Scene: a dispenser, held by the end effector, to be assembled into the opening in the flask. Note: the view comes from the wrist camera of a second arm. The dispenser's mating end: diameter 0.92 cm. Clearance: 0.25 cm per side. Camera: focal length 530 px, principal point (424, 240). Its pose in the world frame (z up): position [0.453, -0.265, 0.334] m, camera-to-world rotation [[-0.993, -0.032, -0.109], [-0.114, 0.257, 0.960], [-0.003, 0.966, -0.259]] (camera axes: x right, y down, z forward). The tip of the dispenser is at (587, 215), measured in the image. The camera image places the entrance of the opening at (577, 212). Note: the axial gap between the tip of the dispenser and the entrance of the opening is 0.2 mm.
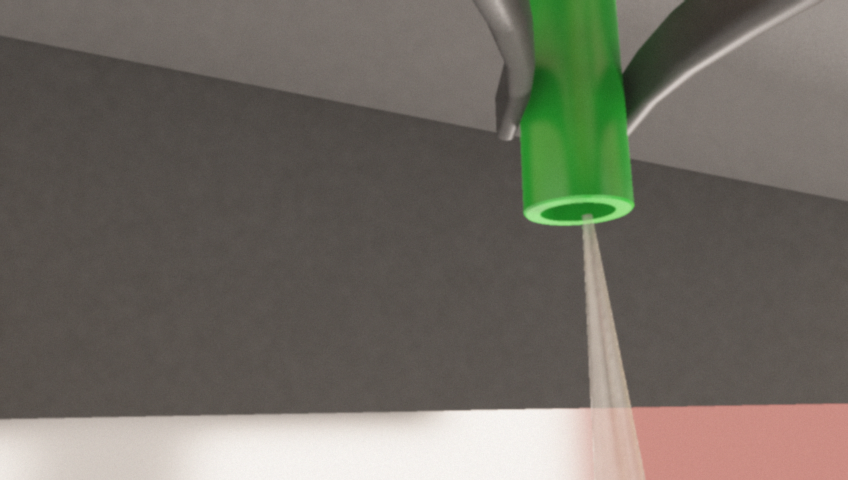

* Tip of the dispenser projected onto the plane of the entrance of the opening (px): (586, 214)
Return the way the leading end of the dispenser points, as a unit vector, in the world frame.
[0.07, -0.06, -1.00]
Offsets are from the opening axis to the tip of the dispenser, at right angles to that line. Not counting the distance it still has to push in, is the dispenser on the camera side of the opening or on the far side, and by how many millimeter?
On the far side, 2.1 mm.
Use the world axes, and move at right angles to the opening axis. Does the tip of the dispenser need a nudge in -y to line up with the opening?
Yes
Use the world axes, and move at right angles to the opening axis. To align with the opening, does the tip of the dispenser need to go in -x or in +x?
+x
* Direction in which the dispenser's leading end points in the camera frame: [-0.06, -0.98, 0.20]
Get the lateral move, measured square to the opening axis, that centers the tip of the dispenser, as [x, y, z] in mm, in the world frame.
[2.4, -1.2, 0.1]
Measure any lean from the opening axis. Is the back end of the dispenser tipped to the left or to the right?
right
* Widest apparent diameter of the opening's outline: 76 px
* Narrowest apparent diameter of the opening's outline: 19 px
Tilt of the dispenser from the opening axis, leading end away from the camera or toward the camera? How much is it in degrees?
Toward, 2°
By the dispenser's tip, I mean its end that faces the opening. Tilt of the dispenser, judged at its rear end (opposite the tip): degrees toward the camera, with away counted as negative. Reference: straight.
-2°
